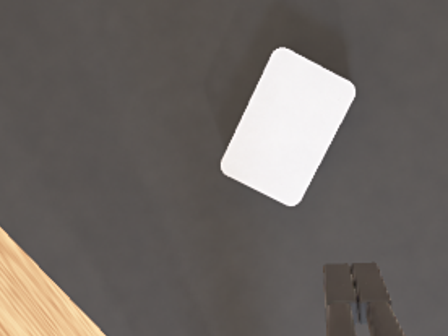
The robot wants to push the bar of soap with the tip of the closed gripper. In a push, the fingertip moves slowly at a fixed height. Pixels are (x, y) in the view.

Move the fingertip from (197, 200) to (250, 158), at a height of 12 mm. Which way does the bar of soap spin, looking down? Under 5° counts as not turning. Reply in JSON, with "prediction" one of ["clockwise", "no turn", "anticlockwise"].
{"prediction": "no turn"}
